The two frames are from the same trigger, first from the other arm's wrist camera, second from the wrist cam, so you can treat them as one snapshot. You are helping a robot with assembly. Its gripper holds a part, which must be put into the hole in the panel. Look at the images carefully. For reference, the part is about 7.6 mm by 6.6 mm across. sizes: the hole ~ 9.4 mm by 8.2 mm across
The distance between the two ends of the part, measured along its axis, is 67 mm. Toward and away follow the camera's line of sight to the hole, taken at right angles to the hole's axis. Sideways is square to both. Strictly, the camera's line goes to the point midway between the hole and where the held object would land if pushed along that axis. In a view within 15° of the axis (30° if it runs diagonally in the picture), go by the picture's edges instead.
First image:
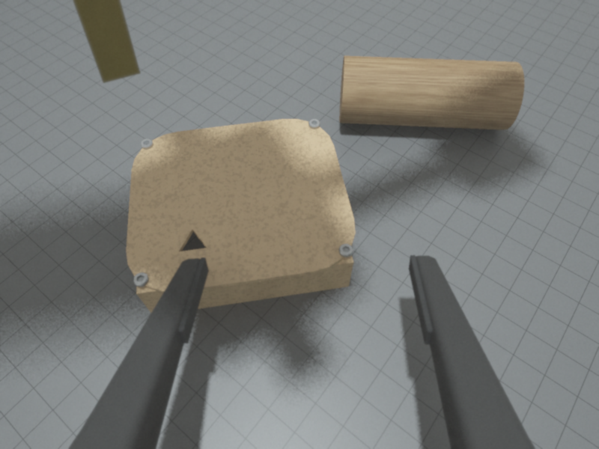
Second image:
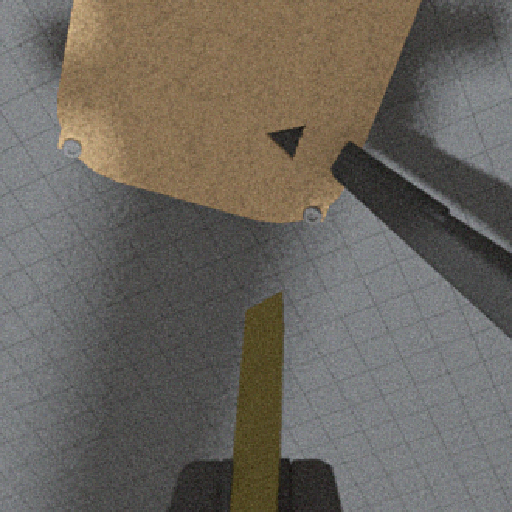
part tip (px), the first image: (119, 72)
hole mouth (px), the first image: (192, 242)
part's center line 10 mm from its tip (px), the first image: (104, 27)
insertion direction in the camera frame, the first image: [0.01, 0.55, 0.83]
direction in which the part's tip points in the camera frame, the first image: [-0.05, 0.58, 0.81]
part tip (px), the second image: (271, 309)
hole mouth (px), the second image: (287, 140)
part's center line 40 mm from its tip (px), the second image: (264, 455)
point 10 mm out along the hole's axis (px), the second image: (287, 159)
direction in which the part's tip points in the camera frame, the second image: [0.06, -0.56, 0.83]
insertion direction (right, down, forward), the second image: [0.05, -0.62, 0.79]
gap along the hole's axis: 67.0 mm
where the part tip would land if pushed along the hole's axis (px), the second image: (276, 143)
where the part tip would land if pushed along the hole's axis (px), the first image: (187, 237)
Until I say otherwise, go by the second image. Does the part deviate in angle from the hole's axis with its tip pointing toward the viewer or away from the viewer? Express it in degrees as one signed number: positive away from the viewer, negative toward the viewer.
4
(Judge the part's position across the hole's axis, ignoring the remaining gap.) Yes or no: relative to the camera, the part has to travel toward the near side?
Yes
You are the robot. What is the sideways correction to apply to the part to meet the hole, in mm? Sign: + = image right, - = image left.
+2.5 mm
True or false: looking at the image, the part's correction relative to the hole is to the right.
True
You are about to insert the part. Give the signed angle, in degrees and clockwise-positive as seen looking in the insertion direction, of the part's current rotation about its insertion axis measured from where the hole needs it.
-19°
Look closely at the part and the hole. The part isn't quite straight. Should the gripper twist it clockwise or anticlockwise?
clockwise
